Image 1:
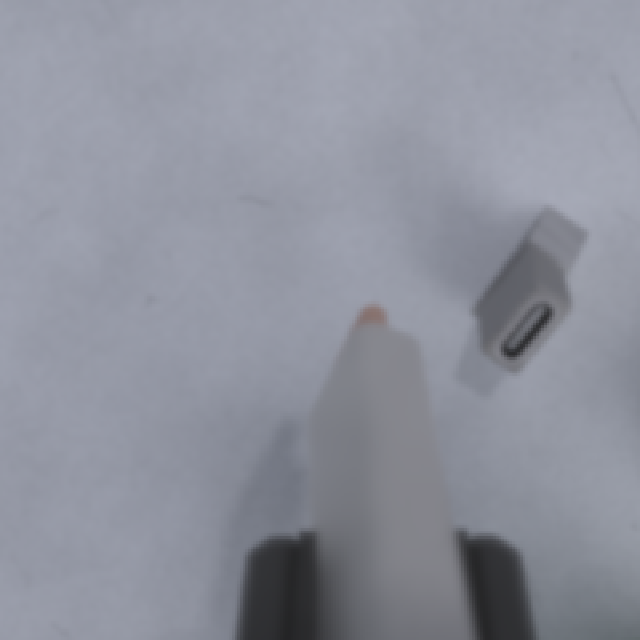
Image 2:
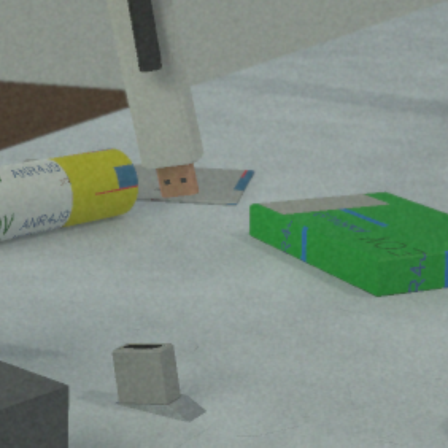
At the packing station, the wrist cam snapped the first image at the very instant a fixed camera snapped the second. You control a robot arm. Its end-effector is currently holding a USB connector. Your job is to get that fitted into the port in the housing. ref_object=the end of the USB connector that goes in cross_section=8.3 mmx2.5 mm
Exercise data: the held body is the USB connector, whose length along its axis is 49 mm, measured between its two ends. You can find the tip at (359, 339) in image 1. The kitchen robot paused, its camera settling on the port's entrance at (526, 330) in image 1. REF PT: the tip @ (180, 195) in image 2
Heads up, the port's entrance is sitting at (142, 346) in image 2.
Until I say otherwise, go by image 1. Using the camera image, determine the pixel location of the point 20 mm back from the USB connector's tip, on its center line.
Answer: (373, 478)
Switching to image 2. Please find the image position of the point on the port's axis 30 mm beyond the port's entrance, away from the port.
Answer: (120, 193)
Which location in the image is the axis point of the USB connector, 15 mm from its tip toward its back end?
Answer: (165, 125)
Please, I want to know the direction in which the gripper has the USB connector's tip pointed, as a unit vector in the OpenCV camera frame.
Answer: [0.20, 0.97, 0.14]
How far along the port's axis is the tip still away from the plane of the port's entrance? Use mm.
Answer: 25.8 mm
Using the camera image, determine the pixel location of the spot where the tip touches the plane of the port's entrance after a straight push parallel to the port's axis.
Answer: (198, 317)
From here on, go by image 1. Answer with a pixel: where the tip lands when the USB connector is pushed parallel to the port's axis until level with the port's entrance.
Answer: (371, 230)
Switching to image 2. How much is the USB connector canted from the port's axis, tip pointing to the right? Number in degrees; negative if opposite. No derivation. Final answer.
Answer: 4
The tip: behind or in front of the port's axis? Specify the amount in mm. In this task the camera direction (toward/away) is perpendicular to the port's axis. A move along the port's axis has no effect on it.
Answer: behind, 18.5 mm
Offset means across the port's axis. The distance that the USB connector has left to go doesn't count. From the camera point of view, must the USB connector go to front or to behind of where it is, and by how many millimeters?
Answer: To front, 18.5 mm
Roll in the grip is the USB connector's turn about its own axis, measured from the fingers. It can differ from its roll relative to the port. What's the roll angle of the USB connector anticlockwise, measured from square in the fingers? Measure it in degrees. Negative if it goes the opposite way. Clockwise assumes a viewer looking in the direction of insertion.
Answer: -25
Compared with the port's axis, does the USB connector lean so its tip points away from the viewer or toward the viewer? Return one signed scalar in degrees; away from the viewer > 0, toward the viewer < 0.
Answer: 6
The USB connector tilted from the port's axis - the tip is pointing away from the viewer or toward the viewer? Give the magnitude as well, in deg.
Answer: away, 6°
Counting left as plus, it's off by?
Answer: -11.8 mm
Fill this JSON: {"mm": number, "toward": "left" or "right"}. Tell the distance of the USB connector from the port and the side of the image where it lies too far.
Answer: {"mm": 11.8, "toward": "right"}
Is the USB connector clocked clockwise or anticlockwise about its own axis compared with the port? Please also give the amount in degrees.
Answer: anticlockwise, 10°
